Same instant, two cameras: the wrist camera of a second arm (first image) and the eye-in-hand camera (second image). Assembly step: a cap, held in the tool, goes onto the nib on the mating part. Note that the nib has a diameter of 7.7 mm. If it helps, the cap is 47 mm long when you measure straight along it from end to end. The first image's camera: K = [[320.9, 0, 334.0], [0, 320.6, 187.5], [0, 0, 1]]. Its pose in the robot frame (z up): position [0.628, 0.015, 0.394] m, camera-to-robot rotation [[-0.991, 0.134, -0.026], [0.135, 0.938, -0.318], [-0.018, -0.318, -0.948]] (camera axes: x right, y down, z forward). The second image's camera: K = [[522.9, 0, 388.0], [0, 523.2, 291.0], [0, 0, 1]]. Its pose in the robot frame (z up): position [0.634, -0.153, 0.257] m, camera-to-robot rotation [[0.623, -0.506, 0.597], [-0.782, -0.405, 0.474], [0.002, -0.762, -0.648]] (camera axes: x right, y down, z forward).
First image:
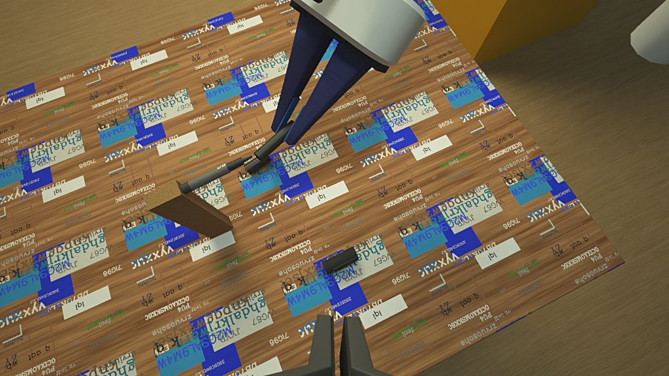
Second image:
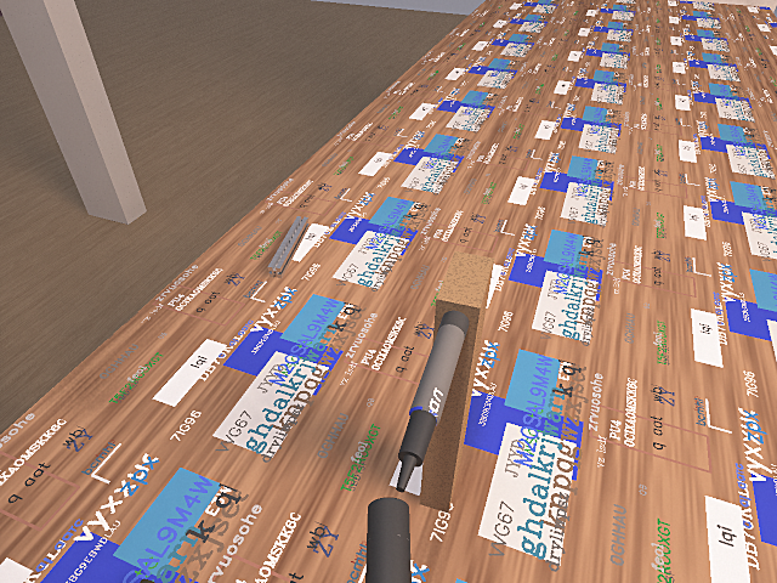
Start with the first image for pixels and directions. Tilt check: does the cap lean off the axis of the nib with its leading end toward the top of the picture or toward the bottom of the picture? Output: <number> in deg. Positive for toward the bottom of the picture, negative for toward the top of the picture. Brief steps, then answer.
Leading end at (257, 157)
30 mm back along its center line: (281, 135)
If it were straight, that would be at (287, 142)
The difference has a component of 8.9 px toward the top of the picture
At about 1.11 px/mm, that's 8.9 / 1.11 = 8.0 mm
Its back end leans asin(8.0 / 30) = 15° that way, so its leading end points toward the bottom of the picture
Final answer: 15
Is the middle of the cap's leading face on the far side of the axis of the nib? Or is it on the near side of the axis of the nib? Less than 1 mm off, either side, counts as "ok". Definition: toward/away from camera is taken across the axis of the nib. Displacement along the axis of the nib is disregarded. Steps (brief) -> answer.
The first image: leading end at (257, 157), nib at (252, 156)
The second image: leading end at (388, 506), nib at (400, 489)
Let g be the gap along the axis, d the offset away from the first image's camera, and s the offset downward in the first image
s ≈ 3.0 mm
In the first image it looks 3.9 mm out along the axis: 1.0 g + 0.04 d = 3.9
In the second image it looks -1.4 mm across the axis (right is positive): 0.59 d - 0.81 s = -1.4
Solving: g = 3.8 mm, d = 1.7 mm
Final answer: far side
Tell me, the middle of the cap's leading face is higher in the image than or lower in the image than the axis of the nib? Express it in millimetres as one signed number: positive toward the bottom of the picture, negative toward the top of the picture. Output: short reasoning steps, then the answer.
Leading end at (257, 157), nib at (252, 156)
Gap along the axis ≈ 3.8 mm
Pushed straight on, it lands at (253, 159)
Its miss has a component of 3.4 px toward the bottom of the picture
Scale that way ≈ 1.13 px/mm
Offset = 3.4 / 1.13 = 3.0 mm
Final answer: 3.0
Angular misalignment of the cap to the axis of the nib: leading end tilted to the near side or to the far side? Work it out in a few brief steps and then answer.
If it were straight, the cap would be seen about 88° from end-on
It's seen about 97° from end-on
Its back end leans 97 - 88 = 9° to the far side, so its leading end points to the near side
Final answer: near side
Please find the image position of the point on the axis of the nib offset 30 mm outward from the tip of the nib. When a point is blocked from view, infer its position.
(282, 141)
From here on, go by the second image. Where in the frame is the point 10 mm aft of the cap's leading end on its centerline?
(388, 547)
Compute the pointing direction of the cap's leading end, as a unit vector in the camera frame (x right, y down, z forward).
[0.00, -0.66, 0.75]
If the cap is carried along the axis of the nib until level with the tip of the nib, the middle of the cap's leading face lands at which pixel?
(393, 493)
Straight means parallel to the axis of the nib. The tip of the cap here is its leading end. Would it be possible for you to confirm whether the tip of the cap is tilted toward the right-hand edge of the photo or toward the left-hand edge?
It is tilted toward the left-hand edge.
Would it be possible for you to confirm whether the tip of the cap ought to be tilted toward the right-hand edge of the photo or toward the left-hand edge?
It ought to be tilted toward the right-hand edge.
